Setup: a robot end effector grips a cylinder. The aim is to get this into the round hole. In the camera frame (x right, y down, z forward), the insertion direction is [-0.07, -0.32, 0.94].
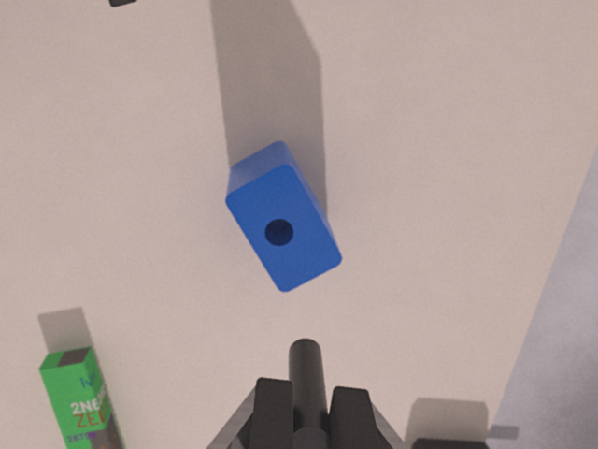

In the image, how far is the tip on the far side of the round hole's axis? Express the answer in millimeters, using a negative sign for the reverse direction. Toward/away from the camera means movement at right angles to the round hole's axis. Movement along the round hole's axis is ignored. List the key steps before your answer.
Tip at (305, 353), round hole at (279, 232)
Gap along the axis ≈ 72.0 mm
Pushed straight in, it lands at (286, 238)
Its miss has a component of 6.5 px further from the camera
Scale that way ≈ 2.89 px/mm
Offset = 6.5 / 2.89 = 2.2 mm
Final answer: 2.2
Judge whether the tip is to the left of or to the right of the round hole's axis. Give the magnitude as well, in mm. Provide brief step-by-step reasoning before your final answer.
Tip at (305, 353), round hole at (279, 232)
Gap along the axis ≈ 72.0 mm
Pushed straight in, it lands at (286, 238)
Its miss has a component of 6.4 px to the right
Scale that way ≈ 3.07 px/mm
Offset = 6.4 / 3.07 = 2.1 mm
Final answer: right, 2.1 mm
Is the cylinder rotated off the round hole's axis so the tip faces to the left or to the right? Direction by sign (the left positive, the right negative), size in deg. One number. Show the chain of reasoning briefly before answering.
Tip at (305, 353)
30 mm back along its center line: (309, 441)
If it were straight, that would be at (320, 447)
The difference has a component of 9.5 px to the left
At about 6.04 px/mm, that's 9.5 / 6.04 = 1.6 mm
Its rear end leans asin(1.6 / 30) = 3° that way, so its tip points to the right
Final answer: -3
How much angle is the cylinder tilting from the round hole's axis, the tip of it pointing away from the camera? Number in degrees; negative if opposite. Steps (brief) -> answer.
If it were straight, the cylinder would be seen about 31° from end-on
It's seen about 28° from end-on
Its rear end leans 31 - 28 = 3° nearer to the camera, so its tip points further from the camera
Final answer: 3
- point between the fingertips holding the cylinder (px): (309, 407)
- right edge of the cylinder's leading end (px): (321, 351)
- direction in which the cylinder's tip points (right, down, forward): [-0.02, -0.28, 0.96]
